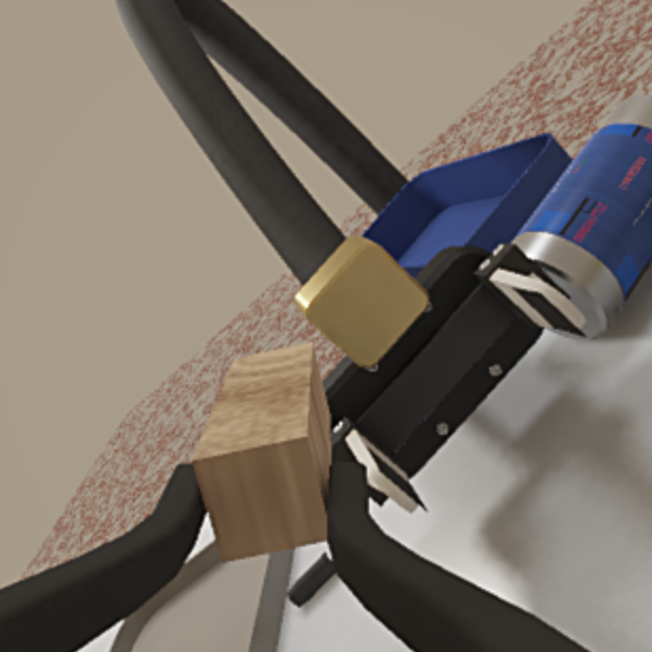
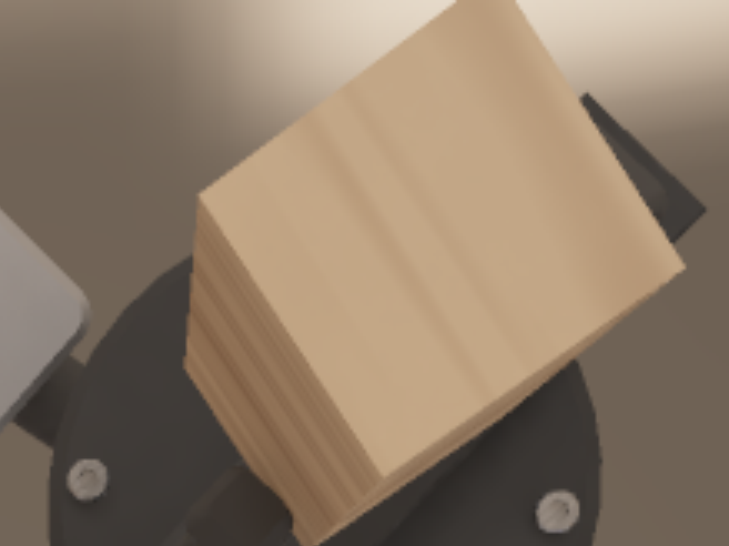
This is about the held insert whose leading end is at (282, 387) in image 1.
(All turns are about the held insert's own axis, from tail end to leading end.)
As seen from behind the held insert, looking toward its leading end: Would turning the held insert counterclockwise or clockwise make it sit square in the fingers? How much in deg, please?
Clockwise, 12°
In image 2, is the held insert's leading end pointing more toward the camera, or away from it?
Toward
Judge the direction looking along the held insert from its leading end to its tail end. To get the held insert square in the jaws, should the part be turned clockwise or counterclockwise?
Counterclockwise
